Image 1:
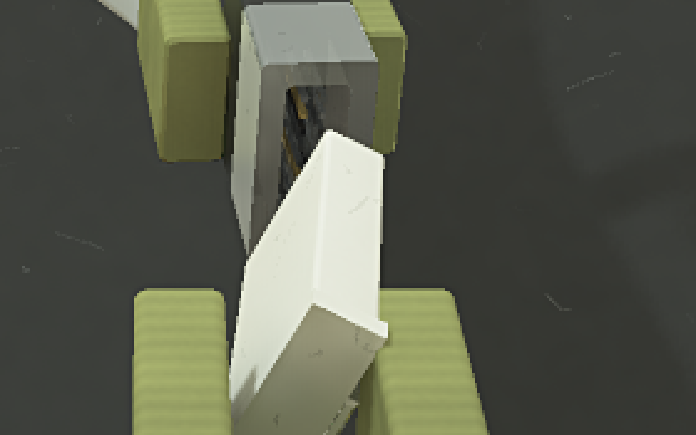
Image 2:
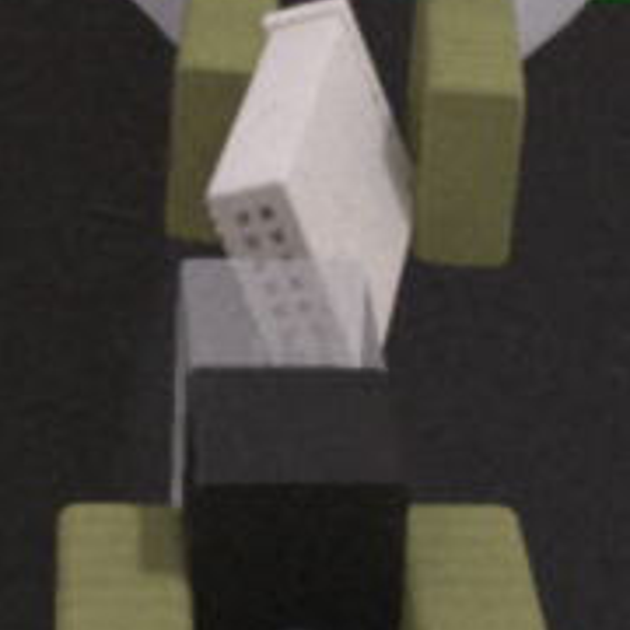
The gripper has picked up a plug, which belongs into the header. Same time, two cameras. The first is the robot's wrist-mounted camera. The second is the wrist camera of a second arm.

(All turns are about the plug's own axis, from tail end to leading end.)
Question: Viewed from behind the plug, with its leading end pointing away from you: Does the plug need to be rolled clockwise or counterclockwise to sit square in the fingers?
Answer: counterclockwise

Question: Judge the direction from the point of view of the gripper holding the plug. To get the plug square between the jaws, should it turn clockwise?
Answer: no
